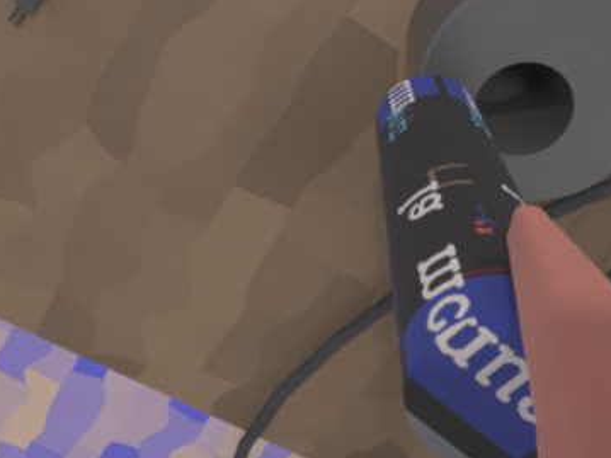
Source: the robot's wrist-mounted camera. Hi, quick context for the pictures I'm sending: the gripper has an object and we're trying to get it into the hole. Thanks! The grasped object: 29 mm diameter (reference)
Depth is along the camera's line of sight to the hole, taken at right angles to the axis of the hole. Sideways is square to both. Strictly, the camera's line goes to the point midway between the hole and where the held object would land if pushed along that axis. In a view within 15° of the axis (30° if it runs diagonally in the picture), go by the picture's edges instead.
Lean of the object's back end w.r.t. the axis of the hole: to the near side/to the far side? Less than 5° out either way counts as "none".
none
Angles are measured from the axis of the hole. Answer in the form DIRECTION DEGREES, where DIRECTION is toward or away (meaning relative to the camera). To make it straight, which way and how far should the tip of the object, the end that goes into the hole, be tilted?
toward 3
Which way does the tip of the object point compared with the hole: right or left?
Left
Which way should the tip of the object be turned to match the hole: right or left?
Right
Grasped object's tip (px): [426, 124]
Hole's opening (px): [522, 110]
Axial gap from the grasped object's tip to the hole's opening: 5.5 mm
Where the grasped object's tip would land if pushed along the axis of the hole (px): [425, 116]
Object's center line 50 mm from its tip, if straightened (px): [446, 211]
